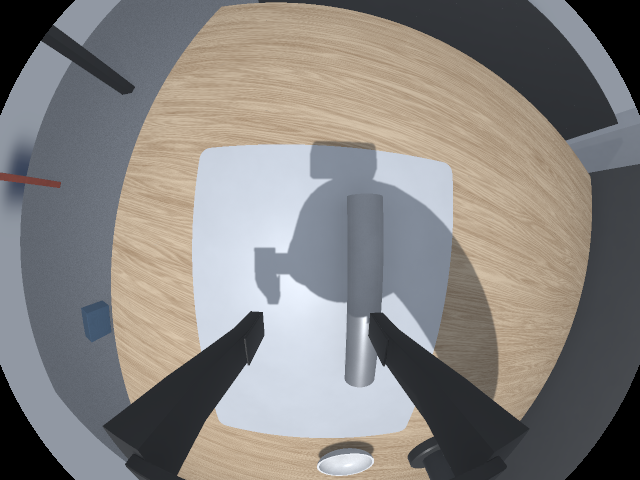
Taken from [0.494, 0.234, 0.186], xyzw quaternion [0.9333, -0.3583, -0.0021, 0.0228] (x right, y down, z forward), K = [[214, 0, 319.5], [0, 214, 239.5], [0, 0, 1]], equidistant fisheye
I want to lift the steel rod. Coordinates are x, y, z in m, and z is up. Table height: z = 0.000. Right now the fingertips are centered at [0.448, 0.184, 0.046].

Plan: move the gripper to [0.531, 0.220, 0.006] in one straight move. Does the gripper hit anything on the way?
No

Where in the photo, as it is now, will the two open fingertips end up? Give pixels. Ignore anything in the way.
[316, 213] and [401, 215]

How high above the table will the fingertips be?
0.006 m
